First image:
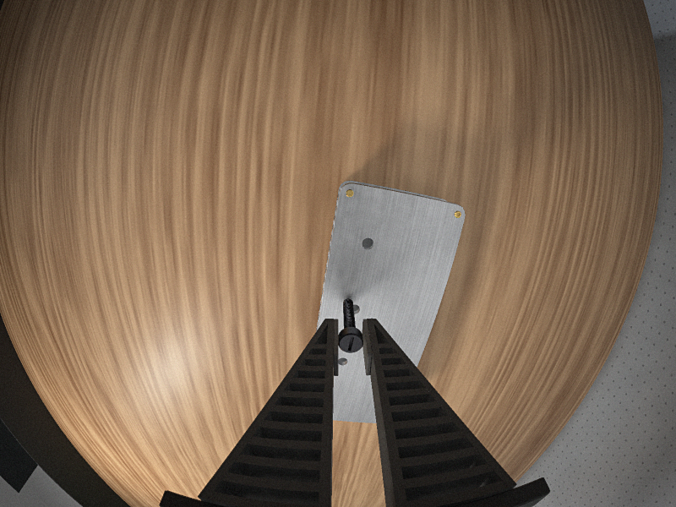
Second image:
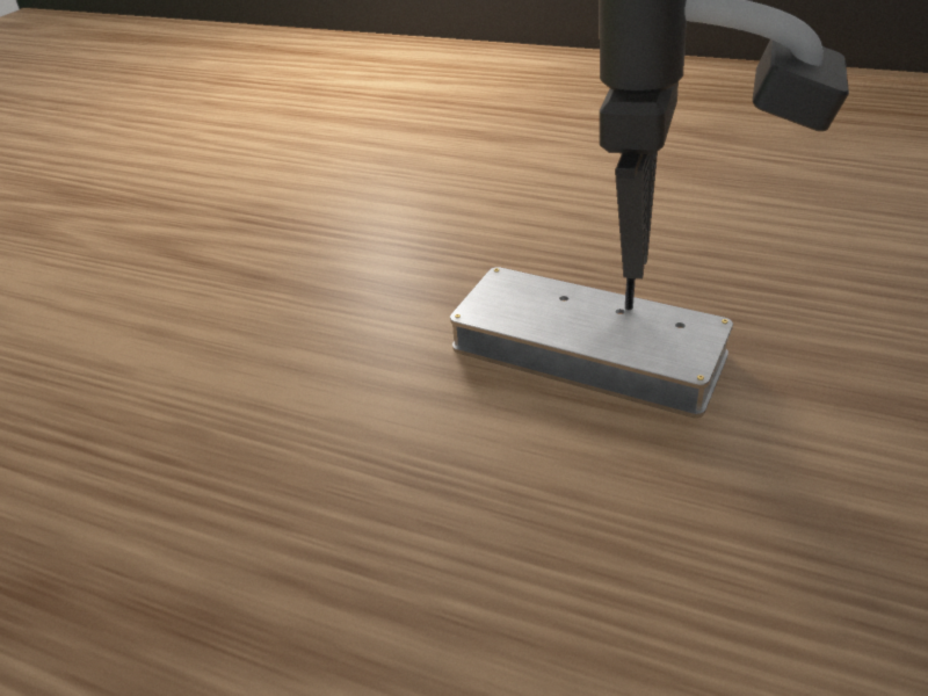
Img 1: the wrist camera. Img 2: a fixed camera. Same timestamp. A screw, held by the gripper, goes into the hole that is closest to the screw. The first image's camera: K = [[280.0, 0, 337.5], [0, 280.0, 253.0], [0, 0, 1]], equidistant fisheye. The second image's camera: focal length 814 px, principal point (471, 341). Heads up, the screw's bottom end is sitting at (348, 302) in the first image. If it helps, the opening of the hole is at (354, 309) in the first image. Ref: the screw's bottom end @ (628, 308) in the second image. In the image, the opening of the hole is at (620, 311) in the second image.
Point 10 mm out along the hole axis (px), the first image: (355, 318)
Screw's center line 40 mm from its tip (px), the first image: (350, 343)
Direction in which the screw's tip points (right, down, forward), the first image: [0.00, -0.30, 0.95]
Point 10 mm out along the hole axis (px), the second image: (621, 299)
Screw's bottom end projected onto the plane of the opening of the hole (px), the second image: (628, 309)
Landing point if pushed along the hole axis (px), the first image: (347, 302)
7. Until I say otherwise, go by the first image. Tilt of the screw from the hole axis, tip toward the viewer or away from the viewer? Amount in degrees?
0.0 deg
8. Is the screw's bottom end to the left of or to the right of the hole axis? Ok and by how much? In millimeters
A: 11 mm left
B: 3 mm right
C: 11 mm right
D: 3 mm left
D
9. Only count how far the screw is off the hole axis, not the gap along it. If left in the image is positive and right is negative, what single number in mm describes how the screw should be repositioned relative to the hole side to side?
-3 mm
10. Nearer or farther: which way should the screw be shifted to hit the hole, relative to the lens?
Farther
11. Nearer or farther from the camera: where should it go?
farther
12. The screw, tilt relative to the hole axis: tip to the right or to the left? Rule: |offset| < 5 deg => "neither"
neither
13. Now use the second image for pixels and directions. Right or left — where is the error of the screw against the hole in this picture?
Right
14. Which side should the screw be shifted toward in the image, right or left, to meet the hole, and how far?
Left, 5 mm
